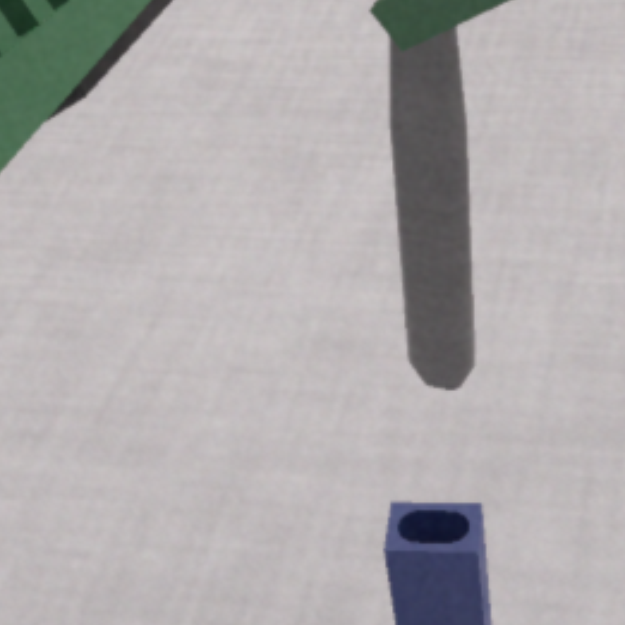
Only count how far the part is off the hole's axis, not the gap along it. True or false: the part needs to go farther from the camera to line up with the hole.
False
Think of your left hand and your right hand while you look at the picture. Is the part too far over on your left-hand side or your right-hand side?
It's too far over on the right-hand side.
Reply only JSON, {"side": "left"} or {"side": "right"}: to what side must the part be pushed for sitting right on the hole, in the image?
{"side": "left"}
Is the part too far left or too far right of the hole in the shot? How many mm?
Right, 3.6 mm
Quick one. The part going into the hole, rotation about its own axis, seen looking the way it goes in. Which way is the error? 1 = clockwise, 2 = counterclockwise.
1
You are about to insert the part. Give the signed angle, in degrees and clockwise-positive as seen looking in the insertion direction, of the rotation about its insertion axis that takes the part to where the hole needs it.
-13.8°
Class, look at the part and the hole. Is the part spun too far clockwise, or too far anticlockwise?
clockwise
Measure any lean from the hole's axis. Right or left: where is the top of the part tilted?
right
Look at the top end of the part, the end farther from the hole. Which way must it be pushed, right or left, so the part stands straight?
Left
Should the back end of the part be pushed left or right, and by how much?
Left, 1.8°
